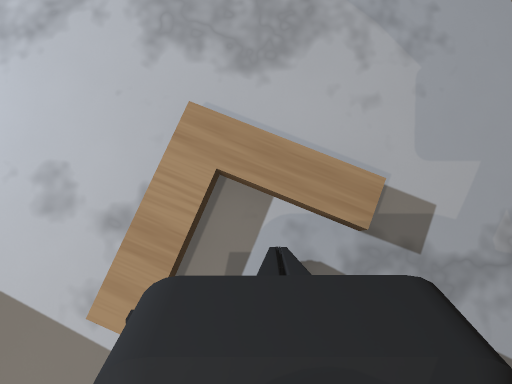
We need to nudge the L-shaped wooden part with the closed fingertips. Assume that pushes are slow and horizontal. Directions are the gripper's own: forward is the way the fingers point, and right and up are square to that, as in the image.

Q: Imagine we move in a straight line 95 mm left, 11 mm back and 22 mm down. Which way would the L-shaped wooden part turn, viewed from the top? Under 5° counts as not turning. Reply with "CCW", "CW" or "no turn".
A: CW

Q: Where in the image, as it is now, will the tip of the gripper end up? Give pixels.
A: (73, 311)

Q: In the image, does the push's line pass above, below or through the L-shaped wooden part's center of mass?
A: Below it
